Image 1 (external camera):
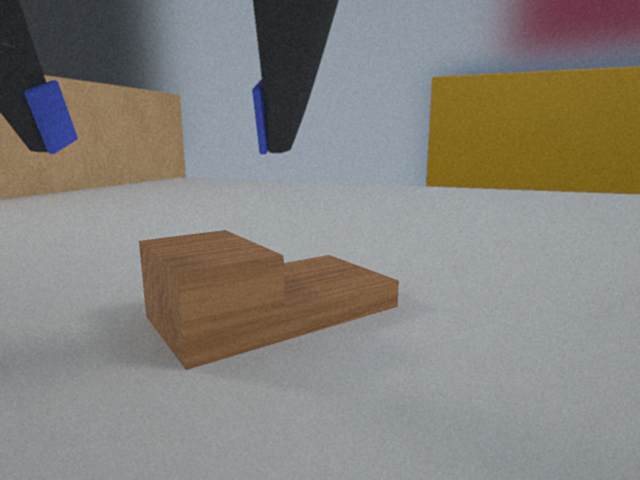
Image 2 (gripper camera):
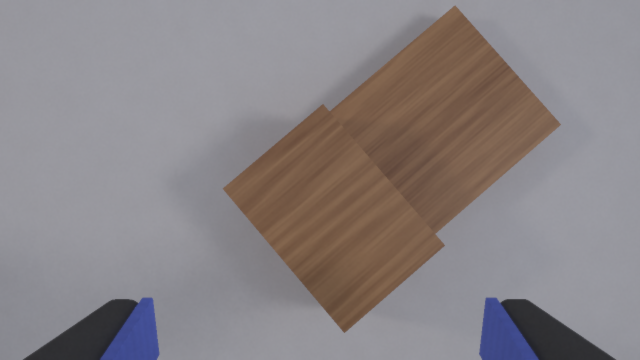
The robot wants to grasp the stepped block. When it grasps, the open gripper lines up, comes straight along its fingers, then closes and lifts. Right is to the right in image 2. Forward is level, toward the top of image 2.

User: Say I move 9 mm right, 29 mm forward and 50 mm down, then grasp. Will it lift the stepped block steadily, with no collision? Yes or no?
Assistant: No
